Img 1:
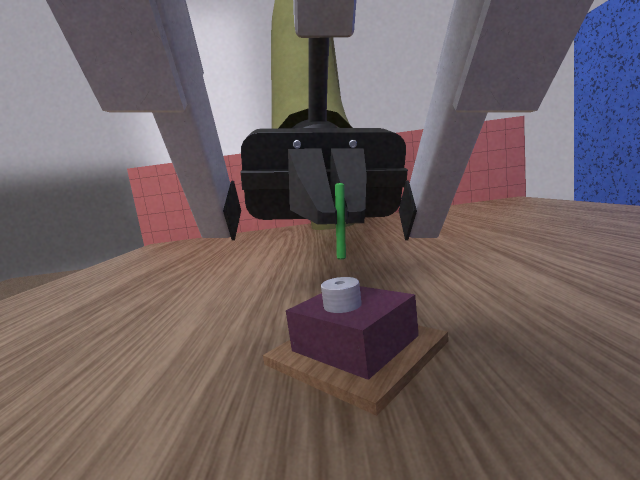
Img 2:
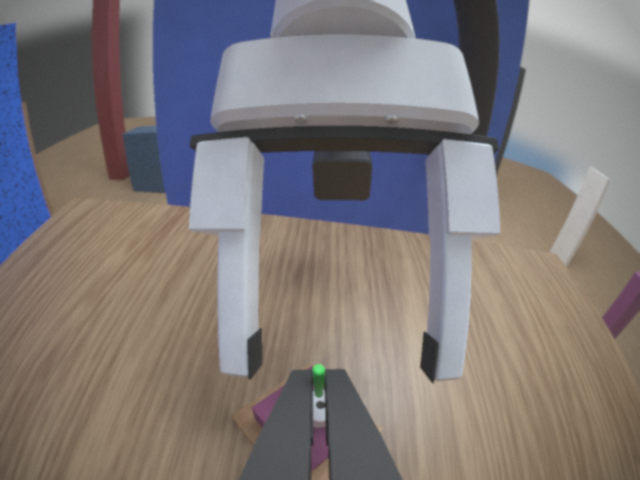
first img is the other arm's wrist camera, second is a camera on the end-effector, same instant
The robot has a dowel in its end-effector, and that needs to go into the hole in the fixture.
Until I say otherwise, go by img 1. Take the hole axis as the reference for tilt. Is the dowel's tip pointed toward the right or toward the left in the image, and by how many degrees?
Toward the left, 6°
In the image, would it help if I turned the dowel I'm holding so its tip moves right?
Yes
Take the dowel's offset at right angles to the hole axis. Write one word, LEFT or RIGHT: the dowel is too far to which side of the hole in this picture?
RIGHT
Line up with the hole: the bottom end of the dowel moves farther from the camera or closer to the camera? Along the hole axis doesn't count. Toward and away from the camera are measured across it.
Farther
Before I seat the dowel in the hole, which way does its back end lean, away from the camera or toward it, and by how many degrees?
Away from the camera, by 8 degrees.
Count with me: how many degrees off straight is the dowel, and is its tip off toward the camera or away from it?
8 degrees, toward the camera.
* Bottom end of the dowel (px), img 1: (341, 259)
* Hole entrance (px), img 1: (339, 282)
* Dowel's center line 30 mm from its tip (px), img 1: (339, 190)
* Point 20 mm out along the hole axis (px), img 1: (334, 239)
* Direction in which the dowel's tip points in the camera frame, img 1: [0.03, 1.00, 0.03]
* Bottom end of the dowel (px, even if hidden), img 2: (318, 393)
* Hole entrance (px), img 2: (320, 404)
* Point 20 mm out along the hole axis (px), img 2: (325, 388)
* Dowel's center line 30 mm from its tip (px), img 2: (318, 371)
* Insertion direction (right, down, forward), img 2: [-0.09, 0.81, 0.59]
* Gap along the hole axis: 11.0 mm
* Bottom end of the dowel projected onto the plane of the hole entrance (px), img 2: (316, 402)
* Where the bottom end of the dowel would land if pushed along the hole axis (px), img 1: (344, 282)
